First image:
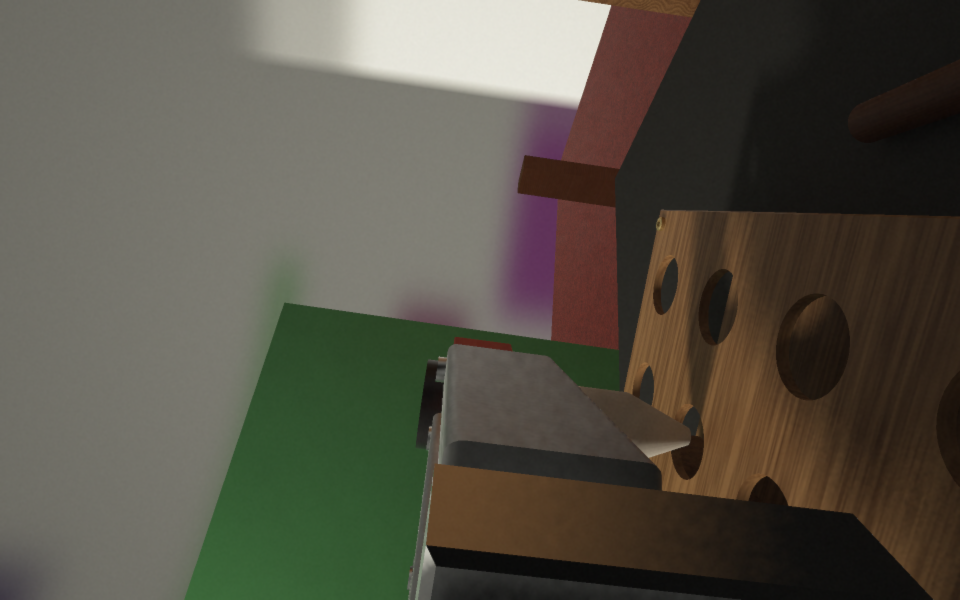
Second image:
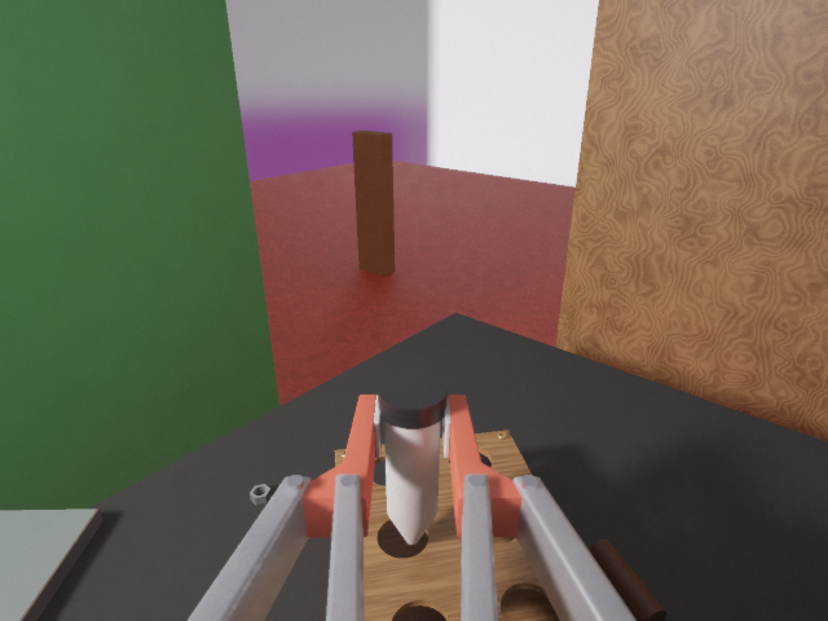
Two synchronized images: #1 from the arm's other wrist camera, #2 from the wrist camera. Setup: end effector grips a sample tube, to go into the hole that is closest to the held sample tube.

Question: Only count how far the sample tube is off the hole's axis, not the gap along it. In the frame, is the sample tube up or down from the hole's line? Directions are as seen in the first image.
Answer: It's up from the line in the frame.

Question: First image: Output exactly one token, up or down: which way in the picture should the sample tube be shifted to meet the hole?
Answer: down

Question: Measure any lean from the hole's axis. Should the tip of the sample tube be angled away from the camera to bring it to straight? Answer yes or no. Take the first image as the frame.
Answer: no

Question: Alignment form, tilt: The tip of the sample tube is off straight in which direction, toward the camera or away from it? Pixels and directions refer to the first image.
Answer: The tip is off straight by 2° away from the camera.

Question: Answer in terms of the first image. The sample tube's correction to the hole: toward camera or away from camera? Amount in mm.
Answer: Away from camera, 5.2 mm.

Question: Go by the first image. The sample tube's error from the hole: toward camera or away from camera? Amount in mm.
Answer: Toward camera, 5.2 mm.
